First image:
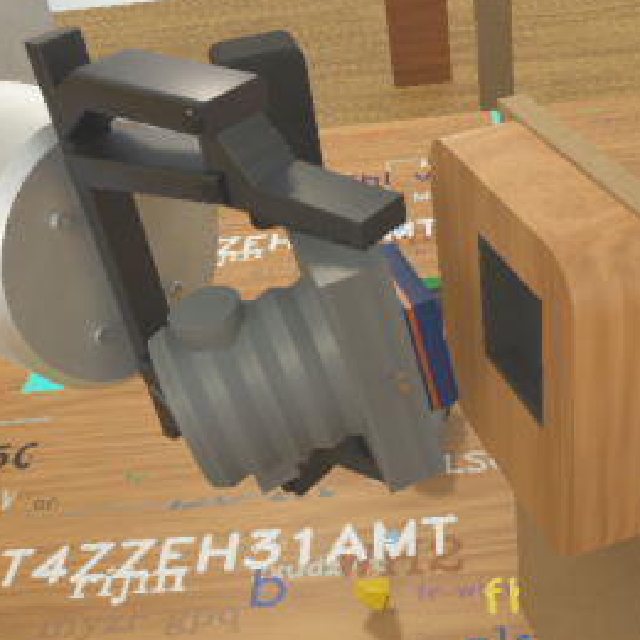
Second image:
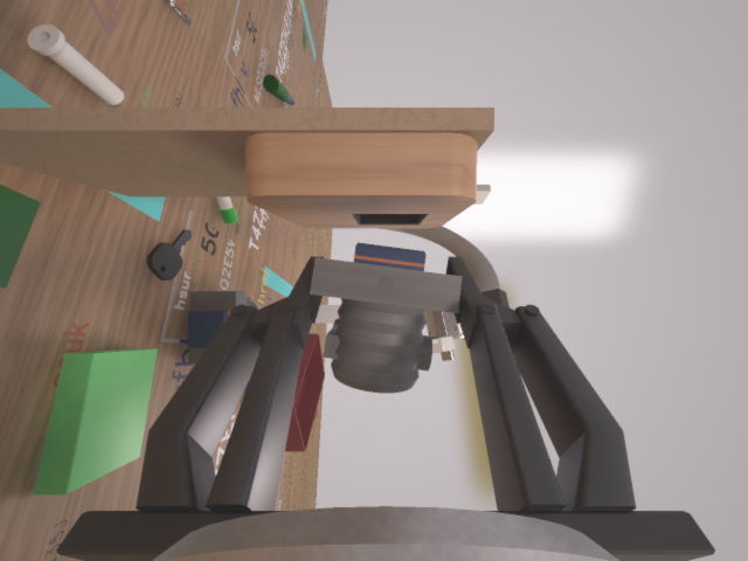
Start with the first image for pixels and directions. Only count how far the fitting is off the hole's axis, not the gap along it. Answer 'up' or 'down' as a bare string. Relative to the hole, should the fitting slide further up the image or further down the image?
down

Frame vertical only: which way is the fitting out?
Toward the top

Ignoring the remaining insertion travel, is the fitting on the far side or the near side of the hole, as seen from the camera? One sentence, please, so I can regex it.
It is on the far side.

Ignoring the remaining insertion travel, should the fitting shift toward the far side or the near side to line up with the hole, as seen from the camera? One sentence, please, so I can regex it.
It should shift toward the near side.

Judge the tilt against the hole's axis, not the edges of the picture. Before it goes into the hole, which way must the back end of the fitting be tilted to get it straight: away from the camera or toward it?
The back end must be tilted 5° toward the camera.

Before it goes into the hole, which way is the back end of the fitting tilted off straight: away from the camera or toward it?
The back end is tilted 5° away from the camera.

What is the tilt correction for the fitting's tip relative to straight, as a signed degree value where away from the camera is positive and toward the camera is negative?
+5°

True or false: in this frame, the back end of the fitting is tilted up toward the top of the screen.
False

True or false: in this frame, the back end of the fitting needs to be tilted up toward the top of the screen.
True
